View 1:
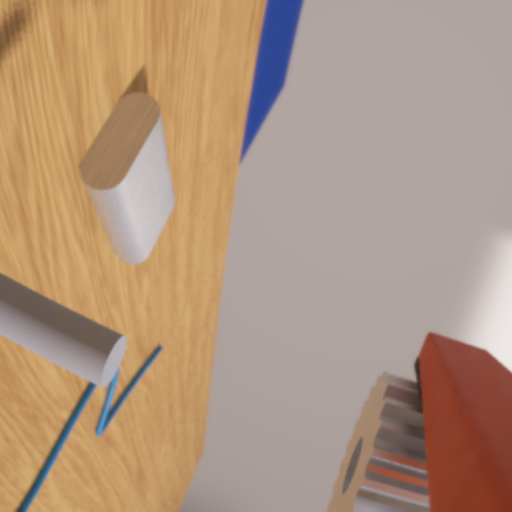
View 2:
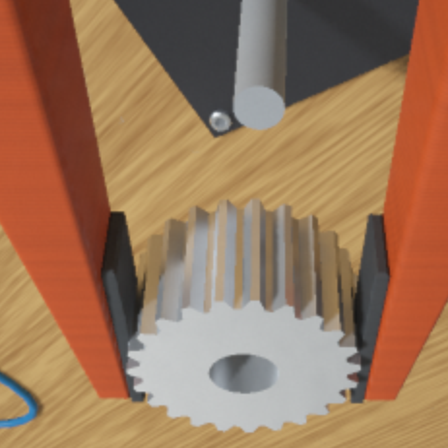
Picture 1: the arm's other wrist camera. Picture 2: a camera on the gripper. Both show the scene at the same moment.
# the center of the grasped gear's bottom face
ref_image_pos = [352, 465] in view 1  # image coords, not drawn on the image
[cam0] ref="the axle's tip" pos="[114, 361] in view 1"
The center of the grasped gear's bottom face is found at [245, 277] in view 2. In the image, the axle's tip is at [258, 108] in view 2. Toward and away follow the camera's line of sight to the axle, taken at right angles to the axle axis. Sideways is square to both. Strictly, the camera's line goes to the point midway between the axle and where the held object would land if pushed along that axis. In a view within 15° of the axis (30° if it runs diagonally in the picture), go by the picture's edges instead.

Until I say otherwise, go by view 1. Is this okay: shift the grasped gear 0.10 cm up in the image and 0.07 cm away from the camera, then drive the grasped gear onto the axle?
Yes. It's already straight, so go ahead.
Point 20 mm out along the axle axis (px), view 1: [217, 408]
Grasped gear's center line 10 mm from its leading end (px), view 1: [407, 482]
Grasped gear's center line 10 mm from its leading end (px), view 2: [245, 326]
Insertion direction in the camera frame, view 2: [0.03, -0.83, 0.55]
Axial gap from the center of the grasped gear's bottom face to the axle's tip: 4.50 cm
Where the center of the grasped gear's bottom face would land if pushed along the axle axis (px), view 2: [255, 103]
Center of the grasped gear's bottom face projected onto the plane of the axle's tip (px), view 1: [110, 366]
